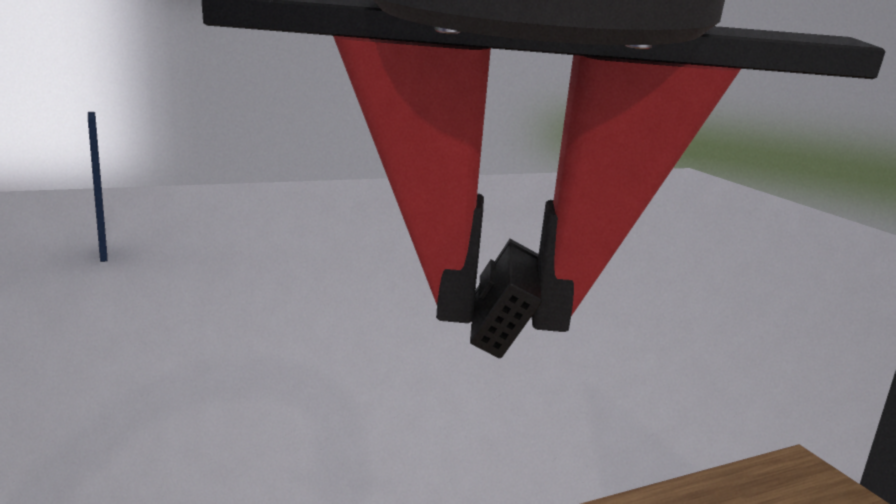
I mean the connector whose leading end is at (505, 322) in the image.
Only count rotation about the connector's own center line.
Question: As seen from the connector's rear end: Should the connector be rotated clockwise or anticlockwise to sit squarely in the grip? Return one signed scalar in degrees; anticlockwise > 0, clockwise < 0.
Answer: -25
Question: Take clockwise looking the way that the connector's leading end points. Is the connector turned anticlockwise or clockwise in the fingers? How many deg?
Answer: 25 degrees anticlockwise
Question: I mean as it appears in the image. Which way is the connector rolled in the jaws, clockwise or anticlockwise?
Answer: clockwise
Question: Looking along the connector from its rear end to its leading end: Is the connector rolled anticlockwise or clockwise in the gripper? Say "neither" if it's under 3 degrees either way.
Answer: anticlockwise
